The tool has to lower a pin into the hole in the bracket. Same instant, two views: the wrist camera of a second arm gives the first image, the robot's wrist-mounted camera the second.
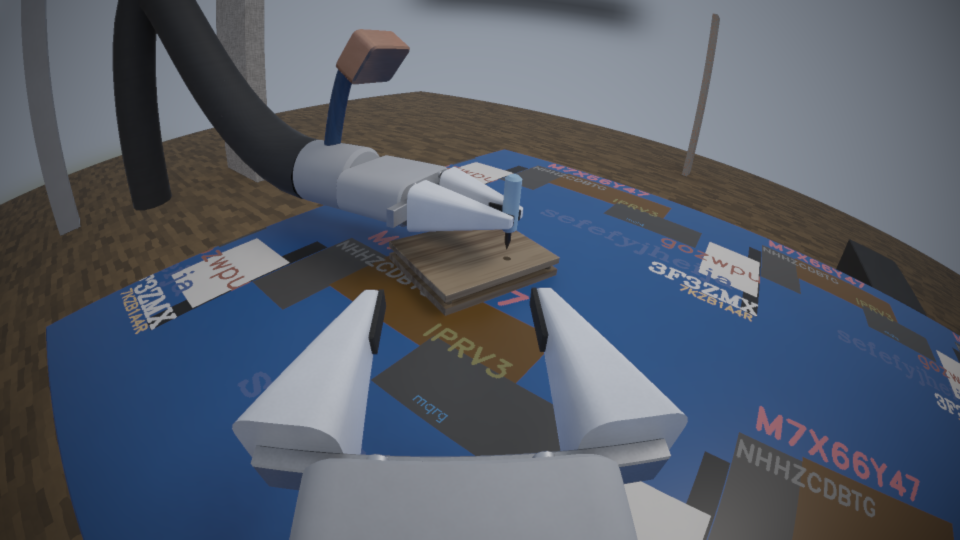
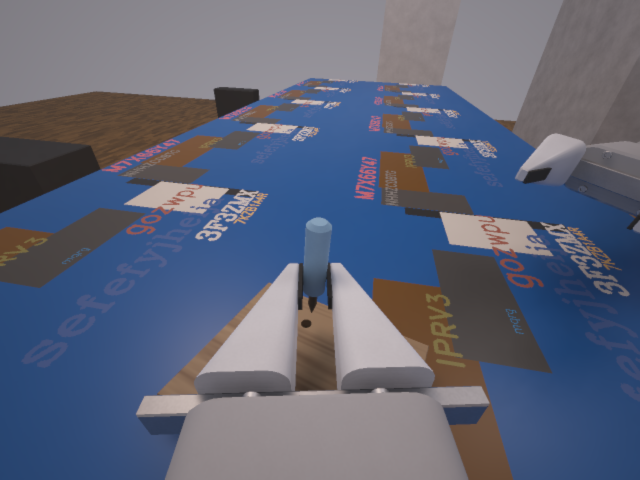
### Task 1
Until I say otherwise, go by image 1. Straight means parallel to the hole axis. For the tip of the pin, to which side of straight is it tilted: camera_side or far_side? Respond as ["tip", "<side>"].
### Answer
["tip", "far_side"]
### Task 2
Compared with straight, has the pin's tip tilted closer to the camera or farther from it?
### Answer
Farther from the camera.
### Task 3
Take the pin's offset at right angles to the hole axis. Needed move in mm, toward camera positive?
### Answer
-2.6 mm
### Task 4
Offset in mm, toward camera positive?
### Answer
2.6 mm
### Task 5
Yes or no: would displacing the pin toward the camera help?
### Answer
No
